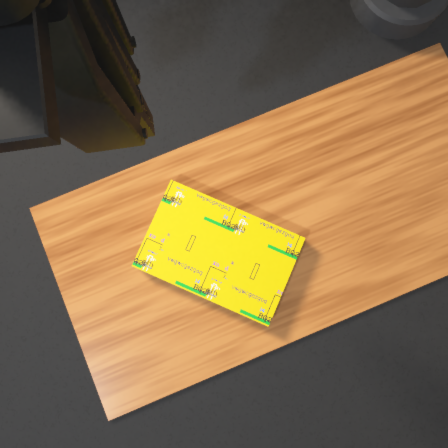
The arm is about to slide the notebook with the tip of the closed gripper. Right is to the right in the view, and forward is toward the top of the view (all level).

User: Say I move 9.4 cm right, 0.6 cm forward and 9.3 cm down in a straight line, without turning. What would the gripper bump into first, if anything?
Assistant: Nothing
